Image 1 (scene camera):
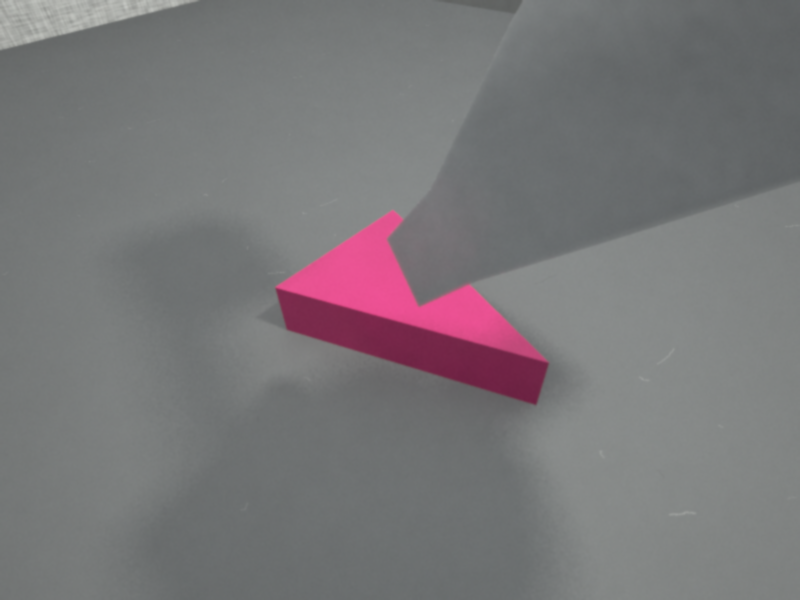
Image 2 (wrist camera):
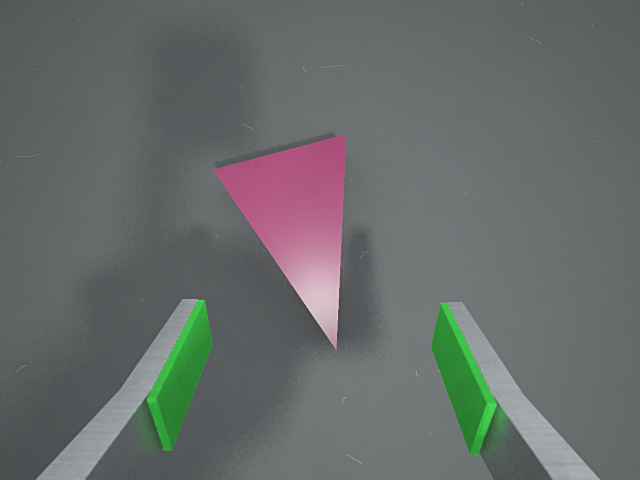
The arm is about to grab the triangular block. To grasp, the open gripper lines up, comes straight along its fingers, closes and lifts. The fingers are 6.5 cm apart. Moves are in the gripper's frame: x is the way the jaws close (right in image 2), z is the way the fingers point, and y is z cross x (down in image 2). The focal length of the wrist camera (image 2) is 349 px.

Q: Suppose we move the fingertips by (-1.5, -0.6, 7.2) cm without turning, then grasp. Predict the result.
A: It slips out of the fingers as they lift.

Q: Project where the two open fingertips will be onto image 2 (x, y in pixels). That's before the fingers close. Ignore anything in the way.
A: (221, 207) and (361, 208)

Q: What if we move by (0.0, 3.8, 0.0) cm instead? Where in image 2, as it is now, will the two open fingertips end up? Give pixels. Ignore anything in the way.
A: (225, 408) and (416, 411)
